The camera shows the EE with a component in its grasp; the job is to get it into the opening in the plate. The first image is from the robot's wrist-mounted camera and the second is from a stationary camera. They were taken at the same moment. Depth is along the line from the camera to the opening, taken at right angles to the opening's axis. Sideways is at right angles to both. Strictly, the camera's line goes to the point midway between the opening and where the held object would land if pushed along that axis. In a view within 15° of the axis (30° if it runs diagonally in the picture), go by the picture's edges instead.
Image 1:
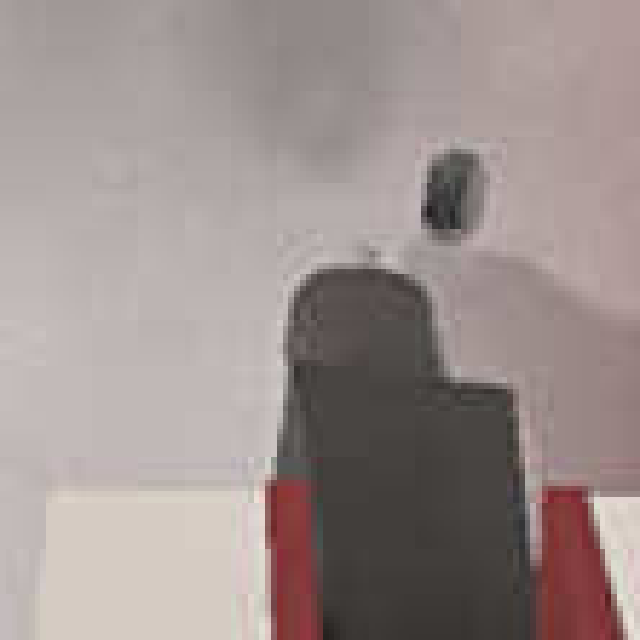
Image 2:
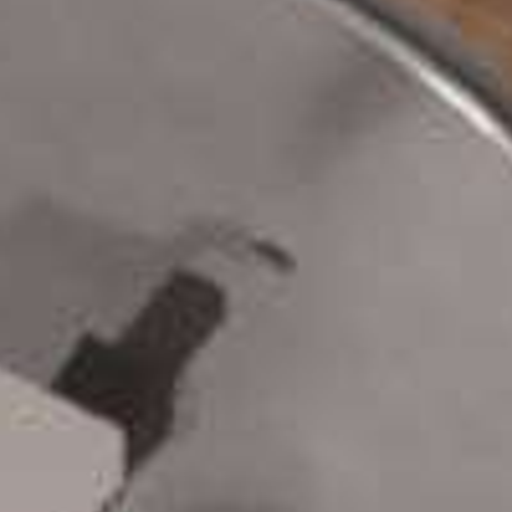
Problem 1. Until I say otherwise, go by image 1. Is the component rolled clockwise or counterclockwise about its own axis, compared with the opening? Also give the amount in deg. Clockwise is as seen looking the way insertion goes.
0.0°
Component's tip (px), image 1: (351, 284)
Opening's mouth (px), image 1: (454, 196)
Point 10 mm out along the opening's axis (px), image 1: (472, 264)
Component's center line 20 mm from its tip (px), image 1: (377, 453)
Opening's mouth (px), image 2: (272, 256)
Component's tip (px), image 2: (223, 263)
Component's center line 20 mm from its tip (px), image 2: (143, 363)
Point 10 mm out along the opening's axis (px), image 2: (234, 305)
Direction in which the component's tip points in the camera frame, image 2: [0.52, -0.61, 0.60]
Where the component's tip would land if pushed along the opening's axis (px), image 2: (263, 213)
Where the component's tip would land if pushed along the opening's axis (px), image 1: (340, 213)
